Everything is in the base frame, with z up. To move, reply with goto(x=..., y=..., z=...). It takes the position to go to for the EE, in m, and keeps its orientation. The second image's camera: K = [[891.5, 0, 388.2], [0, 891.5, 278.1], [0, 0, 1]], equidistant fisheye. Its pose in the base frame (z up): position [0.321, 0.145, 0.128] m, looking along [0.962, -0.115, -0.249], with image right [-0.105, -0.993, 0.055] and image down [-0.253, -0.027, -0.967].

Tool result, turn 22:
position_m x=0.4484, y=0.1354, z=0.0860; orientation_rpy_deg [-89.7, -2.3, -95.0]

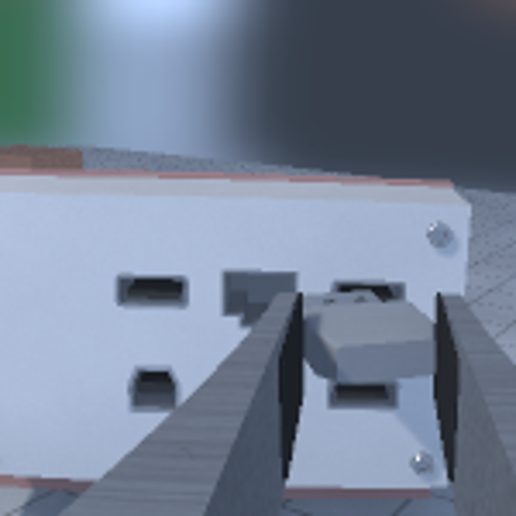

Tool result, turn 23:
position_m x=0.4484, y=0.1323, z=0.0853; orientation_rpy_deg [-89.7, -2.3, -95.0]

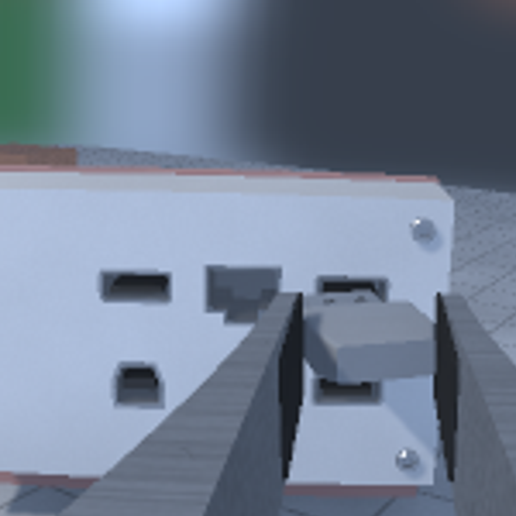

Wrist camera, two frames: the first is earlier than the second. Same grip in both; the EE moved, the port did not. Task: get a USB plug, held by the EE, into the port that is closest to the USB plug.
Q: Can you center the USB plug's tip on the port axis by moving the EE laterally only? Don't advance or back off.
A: goto(x=0.4484, y=0.1292, z=0.0853)
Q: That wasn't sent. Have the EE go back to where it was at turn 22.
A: goto(x=0.4484, y=0.1354, z=0.0860)
